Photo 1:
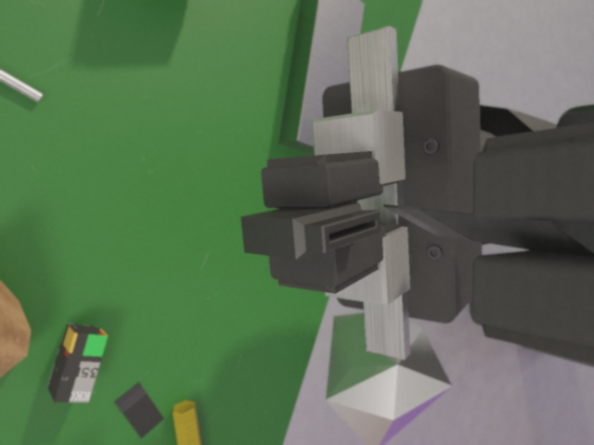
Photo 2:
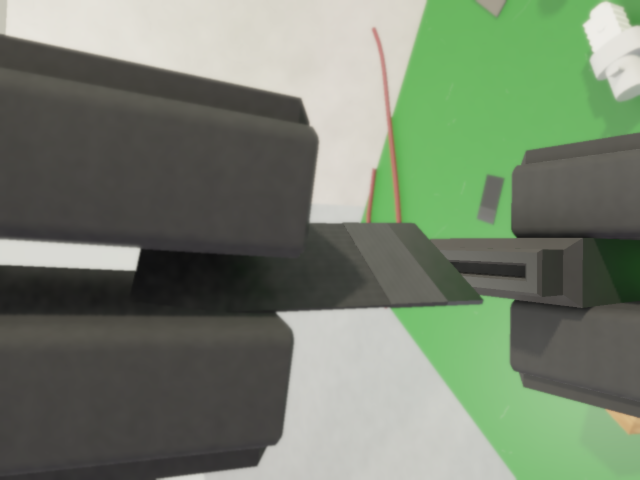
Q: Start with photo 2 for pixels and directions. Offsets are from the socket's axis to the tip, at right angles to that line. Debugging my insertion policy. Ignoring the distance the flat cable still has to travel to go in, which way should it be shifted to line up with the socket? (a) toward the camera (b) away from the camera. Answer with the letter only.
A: b

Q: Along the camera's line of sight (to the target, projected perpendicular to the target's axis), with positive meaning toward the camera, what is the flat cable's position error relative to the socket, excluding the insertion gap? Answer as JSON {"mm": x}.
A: {"mm": 5.8}

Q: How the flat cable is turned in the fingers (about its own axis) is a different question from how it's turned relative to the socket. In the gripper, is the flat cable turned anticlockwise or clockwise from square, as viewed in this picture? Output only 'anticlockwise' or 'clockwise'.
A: clockwise

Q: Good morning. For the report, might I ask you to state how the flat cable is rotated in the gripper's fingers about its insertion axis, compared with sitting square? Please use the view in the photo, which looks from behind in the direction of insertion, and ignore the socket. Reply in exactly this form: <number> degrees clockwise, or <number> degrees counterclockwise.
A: 21.0 degrees clockwise

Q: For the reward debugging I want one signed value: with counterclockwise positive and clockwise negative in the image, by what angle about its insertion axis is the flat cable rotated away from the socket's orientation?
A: -29.0°

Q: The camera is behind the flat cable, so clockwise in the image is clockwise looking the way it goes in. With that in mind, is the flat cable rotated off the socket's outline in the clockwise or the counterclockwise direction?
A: It's rotated off in the clockwise direction.

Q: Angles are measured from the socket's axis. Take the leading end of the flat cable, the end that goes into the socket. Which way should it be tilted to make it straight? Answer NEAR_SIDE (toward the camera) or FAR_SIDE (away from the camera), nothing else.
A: FAR_SIDE

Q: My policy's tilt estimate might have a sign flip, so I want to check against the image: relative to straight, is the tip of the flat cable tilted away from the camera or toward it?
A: The tip is tilted toward the camera.

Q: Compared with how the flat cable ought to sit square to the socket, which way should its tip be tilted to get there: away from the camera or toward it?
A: Away from the camera

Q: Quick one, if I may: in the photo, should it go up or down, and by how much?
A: Down, 1.3 mm

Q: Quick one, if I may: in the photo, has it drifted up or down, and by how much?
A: Up, 1.3 mm

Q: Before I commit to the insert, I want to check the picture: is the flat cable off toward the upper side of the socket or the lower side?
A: It's off toward the upper side in the picture.
